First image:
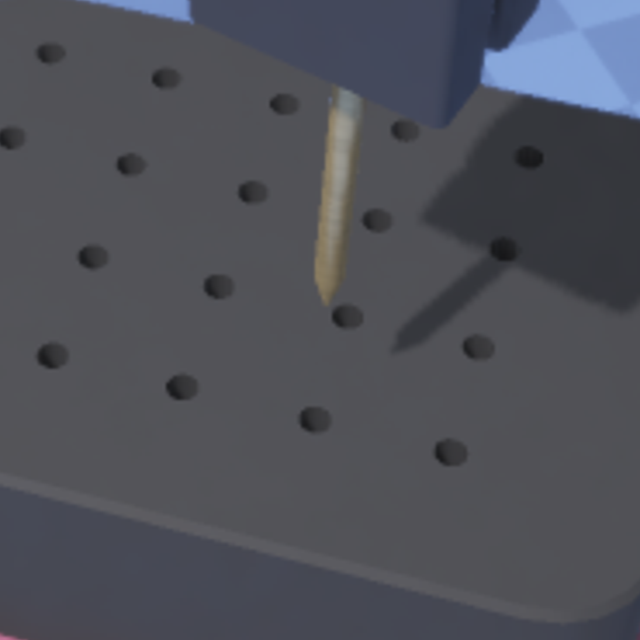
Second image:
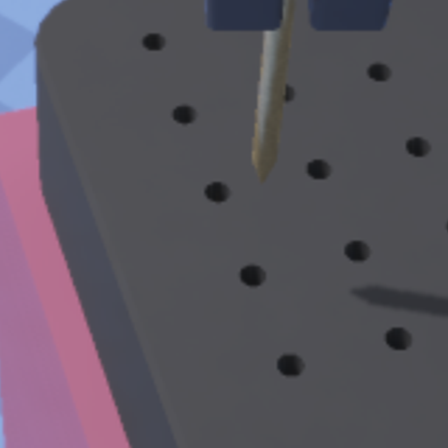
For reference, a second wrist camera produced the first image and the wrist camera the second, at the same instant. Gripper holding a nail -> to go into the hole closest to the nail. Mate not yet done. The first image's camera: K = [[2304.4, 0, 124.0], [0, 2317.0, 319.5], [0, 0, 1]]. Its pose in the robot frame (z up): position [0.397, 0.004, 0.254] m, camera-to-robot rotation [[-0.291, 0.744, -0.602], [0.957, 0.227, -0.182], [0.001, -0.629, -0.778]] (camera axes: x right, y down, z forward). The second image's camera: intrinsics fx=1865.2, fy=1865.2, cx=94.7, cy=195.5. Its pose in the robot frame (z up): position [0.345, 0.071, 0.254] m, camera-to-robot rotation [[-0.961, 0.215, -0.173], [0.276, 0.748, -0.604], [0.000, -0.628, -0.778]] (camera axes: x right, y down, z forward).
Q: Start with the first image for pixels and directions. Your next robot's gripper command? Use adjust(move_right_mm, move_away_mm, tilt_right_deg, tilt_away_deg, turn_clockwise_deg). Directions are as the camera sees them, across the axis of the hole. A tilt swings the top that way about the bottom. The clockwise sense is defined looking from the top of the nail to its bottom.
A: adjust(0.1, 0.0, 0, 0, 0)
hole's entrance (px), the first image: (315, 419)
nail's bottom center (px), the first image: (326, 304)
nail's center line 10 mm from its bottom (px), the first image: (338, 192)
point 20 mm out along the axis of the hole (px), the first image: (338, 212)
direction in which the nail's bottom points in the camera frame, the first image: [0.00, 0.63, 0.78]
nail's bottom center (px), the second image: (262, 182)
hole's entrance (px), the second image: (252, 275)
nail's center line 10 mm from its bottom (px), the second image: (271, 92)
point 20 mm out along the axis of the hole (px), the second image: (271, 109)
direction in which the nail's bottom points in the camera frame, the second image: [0.00, 0.63, 0.78]
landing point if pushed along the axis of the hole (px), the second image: (251, 275)
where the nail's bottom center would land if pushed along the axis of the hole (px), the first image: (313, 420)
